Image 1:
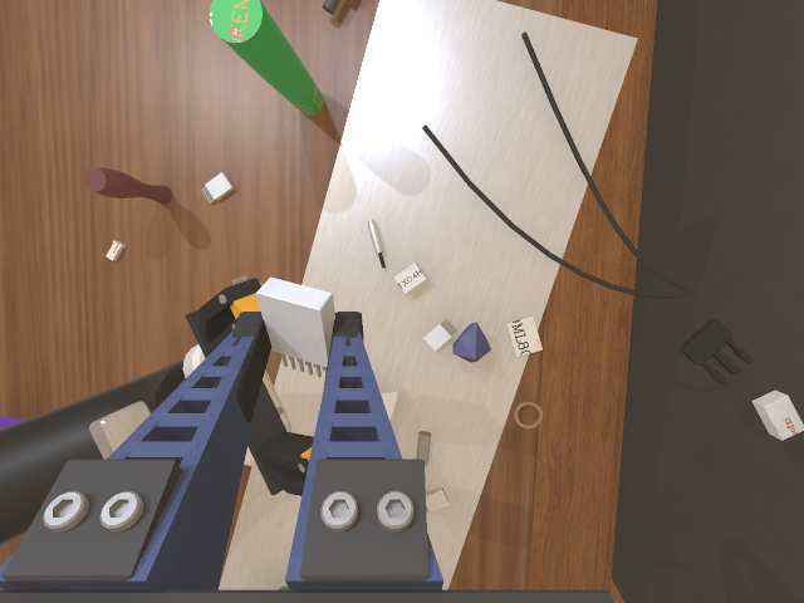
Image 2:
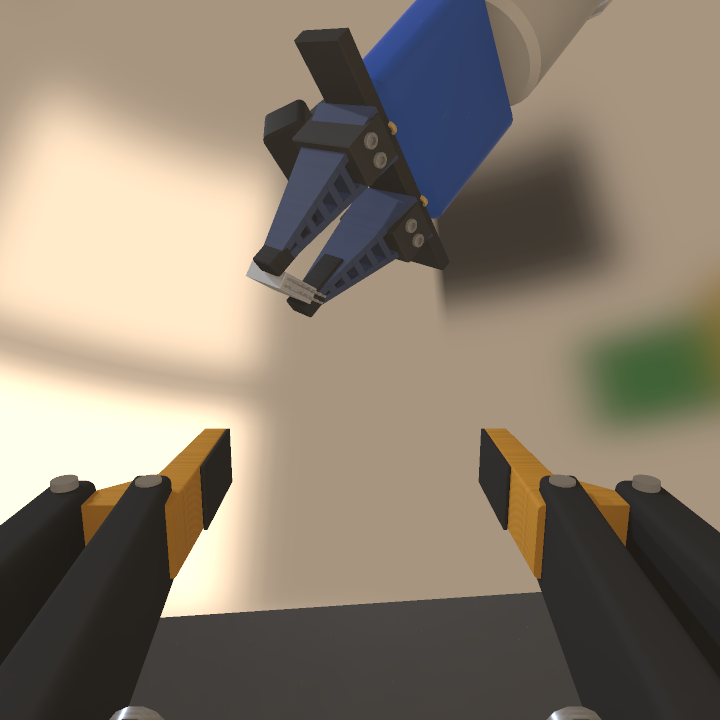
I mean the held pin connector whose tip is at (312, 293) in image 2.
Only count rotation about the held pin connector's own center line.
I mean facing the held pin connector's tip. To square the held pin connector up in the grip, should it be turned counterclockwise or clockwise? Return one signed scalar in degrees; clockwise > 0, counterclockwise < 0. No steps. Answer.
20
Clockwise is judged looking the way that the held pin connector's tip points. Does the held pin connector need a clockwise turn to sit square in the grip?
no
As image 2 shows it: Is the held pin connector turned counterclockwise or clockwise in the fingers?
counterclockwise
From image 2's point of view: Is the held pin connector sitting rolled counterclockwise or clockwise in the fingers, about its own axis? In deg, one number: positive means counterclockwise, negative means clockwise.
20
